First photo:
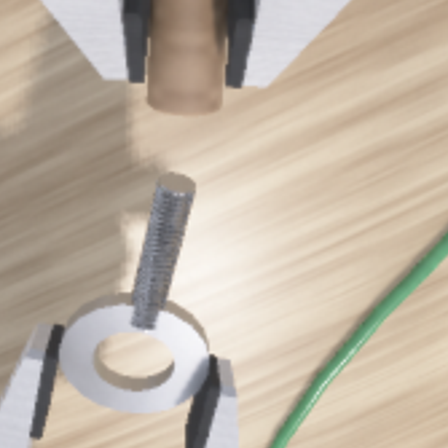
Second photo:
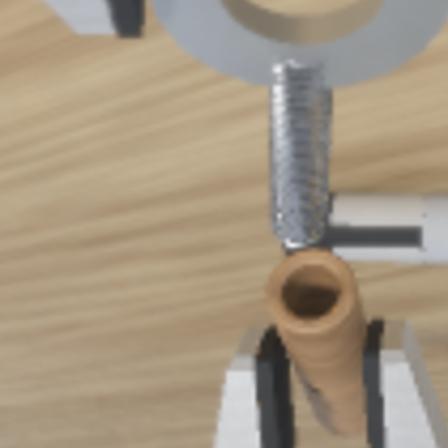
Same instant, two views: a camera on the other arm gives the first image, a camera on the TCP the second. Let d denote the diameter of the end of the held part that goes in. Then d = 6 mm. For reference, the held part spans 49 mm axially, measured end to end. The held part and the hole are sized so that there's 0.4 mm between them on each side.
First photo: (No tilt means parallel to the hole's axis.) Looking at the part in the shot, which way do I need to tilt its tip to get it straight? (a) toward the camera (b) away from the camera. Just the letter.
b
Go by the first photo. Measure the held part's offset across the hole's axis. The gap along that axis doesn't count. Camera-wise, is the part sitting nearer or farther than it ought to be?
farther
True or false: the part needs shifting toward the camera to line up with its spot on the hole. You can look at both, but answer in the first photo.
True
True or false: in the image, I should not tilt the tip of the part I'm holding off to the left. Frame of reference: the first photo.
False
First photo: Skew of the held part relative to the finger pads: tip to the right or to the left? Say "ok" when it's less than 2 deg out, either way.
ok
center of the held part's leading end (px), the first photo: (177, 182)
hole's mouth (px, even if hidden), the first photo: (184, 106)
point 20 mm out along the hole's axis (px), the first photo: (177, 237)
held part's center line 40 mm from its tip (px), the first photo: (130, 372)
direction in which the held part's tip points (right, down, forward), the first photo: [0.15, -0.83, -0.54]
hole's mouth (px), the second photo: (310, 288)
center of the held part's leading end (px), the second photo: (298, 225)
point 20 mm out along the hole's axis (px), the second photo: (282, 207)
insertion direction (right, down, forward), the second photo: [0.21, 0.45, 0.87]
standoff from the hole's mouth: 12.1 mm
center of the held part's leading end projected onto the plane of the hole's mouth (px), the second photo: (314, 272)
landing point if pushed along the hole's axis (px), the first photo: (181, 102)
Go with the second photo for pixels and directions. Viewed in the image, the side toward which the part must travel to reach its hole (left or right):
Left
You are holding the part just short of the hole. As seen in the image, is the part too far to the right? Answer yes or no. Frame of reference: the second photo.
Yes
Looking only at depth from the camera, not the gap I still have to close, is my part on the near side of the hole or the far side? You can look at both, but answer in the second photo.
It's on the far side.
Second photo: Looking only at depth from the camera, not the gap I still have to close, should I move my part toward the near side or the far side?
Toward the near side.
